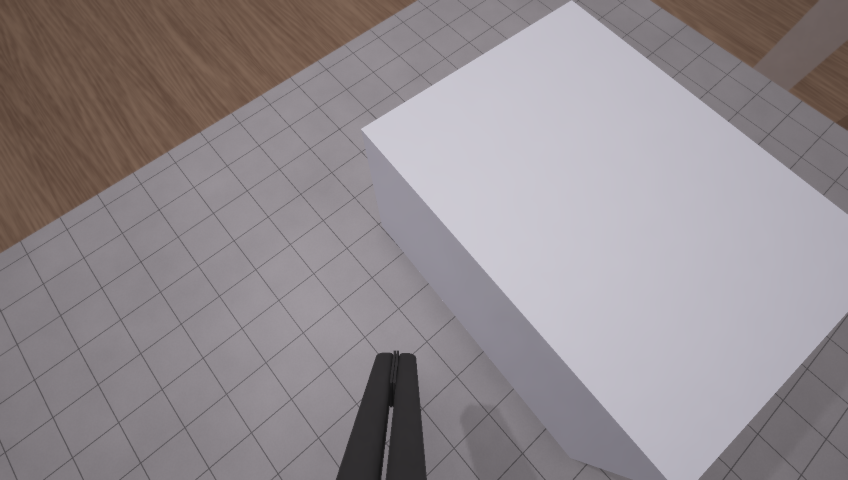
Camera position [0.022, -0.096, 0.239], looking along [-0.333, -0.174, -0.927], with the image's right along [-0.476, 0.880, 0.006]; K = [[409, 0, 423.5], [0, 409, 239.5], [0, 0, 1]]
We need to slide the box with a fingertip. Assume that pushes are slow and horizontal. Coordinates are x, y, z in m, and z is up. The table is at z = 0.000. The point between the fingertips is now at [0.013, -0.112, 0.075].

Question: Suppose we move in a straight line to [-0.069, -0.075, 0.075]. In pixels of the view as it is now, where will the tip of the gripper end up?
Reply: [562, 231]

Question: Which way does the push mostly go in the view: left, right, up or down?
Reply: right

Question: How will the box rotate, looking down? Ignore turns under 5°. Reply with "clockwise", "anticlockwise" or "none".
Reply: none
